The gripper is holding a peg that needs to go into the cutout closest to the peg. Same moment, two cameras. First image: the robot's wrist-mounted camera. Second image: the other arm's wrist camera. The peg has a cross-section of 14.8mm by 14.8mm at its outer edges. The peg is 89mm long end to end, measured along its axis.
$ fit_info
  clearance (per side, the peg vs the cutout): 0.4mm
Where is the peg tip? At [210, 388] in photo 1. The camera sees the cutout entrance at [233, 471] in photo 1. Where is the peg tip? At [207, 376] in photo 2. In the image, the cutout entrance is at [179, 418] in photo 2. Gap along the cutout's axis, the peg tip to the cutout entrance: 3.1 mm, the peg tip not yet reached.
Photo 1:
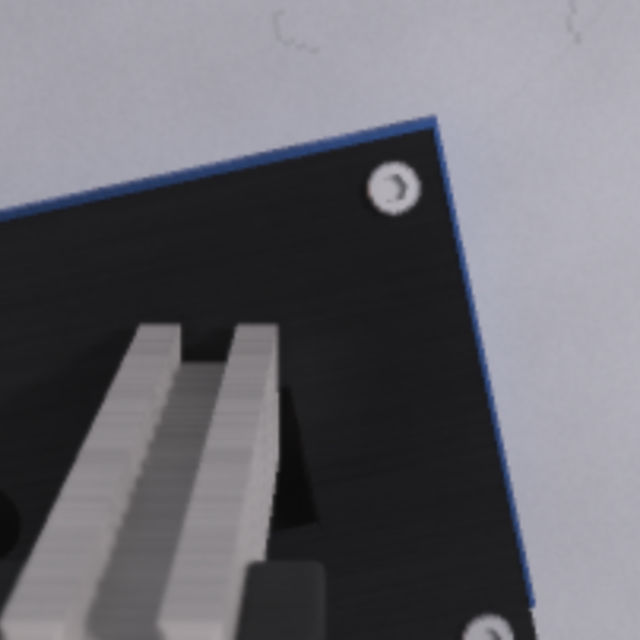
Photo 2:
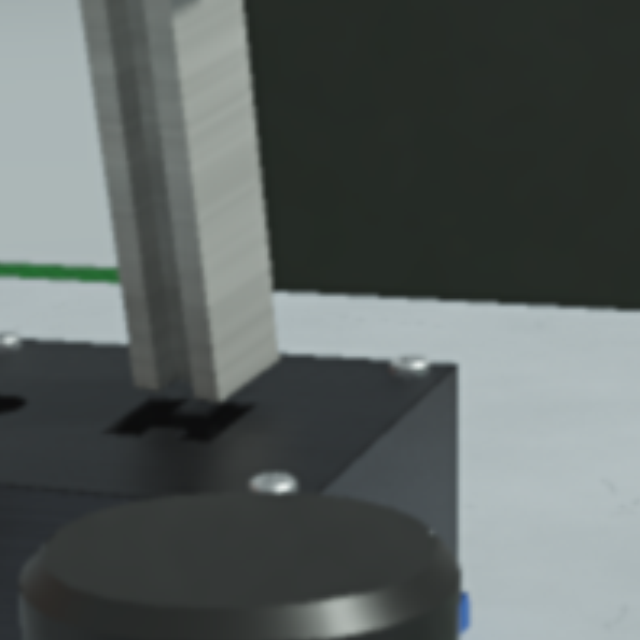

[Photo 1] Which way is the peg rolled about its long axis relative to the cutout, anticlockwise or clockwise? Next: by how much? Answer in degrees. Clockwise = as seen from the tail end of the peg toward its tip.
clockwise, 12°
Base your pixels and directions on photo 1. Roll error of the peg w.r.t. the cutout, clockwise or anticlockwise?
clockwise
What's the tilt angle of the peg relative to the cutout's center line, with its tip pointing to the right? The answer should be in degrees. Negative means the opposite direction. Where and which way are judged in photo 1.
-1
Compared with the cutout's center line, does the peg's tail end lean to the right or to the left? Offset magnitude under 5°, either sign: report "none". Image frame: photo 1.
none
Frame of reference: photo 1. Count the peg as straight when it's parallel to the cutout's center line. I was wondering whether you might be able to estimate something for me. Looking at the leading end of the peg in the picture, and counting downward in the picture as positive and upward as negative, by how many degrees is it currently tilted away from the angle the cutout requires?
-8°
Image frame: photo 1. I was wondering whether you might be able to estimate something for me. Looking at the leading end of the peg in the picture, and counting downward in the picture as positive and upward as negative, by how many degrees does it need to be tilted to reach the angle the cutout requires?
+8°
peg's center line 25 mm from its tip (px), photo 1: [192, 454]
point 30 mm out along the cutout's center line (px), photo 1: [206, 522]
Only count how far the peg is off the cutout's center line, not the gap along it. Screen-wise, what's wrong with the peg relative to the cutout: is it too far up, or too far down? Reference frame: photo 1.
It's too far up on the screen.
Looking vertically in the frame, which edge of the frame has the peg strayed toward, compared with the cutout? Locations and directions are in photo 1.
The top edge
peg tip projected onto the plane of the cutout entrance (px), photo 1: [213, 385]
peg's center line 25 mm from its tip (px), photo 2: [186, 207]
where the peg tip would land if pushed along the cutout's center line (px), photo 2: [208, 396]
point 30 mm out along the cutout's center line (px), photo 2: [166, 203]
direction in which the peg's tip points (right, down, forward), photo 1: [0.00, -0.32, 0.95]
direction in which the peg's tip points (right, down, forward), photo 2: [0.16, 0.82, 0.56]
